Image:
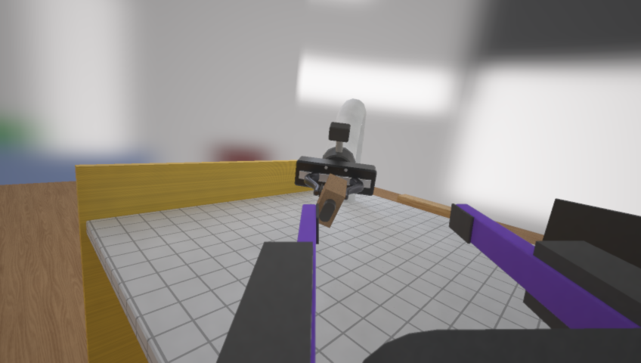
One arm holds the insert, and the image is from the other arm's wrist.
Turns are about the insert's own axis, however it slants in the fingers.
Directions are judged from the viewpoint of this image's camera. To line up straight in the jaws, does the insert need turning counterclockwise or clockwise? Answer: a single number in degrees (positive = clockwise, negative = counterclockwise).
-17
